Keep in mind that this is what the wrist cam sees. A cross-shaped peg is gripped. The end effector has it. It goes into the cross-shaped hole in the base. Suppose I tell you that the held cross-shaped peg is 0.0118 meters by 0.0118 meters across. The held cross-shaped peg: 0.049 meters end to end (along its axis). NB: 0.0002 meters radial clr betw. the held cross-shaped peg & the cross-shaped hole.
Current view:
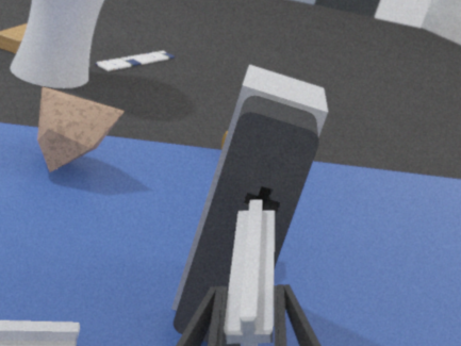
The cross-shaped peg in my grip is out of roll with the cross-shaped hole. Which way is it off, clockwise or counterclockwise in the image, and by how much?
Counterclockwise, by 18°.
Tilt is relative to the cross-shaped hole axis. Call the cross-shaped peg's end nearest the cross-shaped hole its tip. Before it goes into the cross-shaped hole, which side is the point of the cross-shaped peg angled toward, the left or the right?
It's angled toward the left.
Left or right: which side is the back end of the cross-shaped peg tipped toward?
Right
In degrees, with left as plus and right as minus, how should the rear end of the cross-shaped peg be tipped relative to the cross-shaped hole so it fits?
+2°
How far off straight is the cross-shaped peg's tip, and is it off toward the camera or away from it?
3°, toward the camera
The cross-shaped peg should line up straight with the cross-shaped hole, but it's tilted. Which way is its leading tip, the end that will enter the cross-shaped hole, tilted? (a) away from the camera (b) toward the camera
b
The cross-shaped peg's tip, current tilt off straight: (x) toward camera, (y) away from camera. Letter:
x
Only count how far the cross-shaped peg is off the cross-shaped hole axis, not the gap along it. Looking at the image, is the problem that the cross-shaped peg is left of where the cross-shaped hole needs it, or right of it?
It's left of it.
